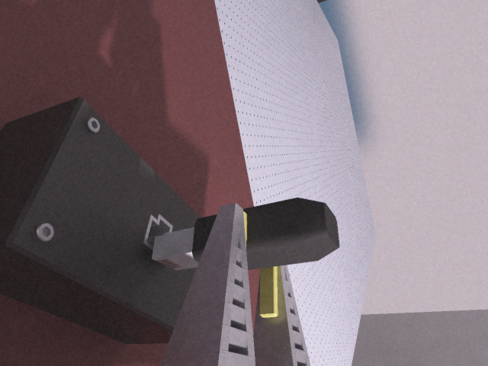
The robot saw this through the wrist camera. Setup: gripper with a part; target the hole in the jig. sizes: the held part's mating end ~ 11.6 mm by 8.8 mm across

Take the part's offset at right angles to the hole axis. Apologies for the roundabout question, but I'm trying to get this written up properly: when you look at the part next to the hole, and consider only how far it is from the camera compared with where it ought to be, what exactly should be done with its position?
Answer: Move it farther from the camera
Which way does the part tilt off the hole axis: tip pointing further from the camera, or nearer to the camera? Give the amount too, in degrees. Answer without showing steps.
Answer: 2° further
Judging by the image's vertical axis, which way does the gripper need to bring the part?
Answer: Up
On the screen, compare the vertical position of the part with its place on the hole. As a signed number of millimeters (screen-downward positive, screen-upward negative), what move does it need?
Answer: -4.3 mm
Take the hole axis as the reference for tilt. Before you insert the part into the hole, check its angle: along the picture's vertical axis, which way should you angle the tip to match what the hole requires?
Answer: Up
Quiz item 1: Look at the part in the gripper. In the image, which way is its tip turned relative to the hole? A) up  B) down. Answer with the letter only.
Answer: B
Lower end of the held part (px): [165, 253]
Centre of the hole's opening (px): [161, 239]
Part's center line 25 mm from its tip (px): [240, 241]
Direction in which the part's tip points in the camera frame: [-0.88, 0.21, 0.41]
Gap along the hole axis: 2.4 mm
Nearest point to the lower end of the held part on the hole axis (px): [167, 238]
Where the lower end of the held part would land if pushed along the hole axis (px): [158, 254]
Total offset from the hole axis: 4.8 mm
